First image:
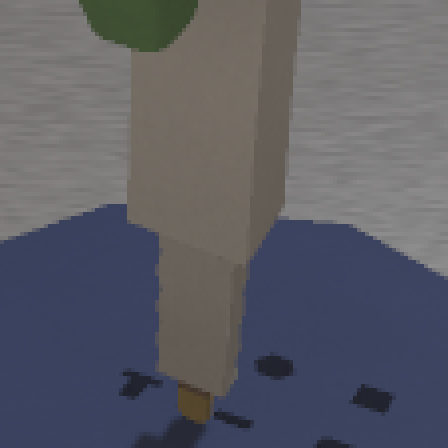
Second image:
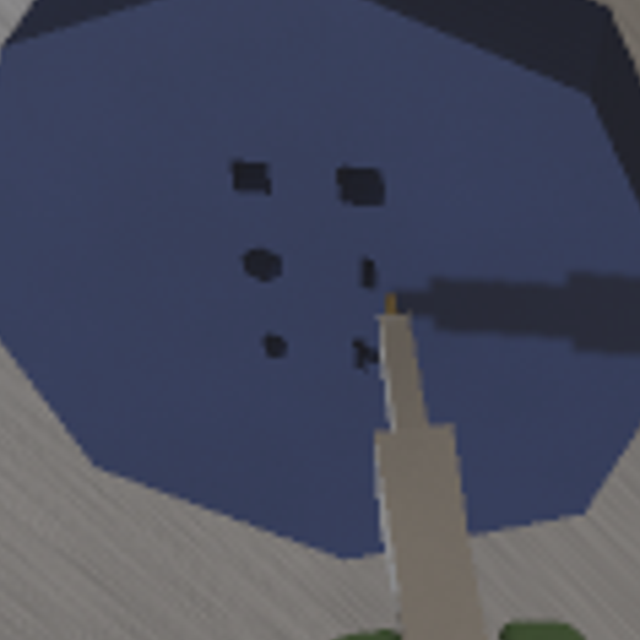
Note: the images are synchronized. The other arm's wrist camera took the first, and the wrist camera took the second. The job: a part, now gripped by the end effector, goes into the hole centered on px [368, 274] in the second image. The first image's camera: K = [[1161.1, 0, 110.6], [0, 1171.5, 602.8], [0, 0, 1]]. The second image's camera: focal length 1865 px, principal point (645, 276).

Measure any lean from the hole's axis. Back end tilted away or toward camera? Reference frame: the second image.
toward

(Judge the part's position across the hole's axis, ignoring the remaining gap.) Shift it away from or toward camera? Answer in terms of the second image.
Toward

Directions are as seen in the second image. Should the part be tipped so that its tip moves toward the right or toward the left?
Its tip should move toward the right.

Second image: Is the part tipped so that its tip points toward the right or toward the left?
Its tip points toward the left.

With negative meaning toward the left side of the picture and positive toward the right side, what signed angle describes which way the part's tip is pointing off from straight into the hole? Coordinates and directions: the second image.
-15°

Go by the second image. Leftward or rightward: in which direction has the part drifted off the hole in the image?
Rightward
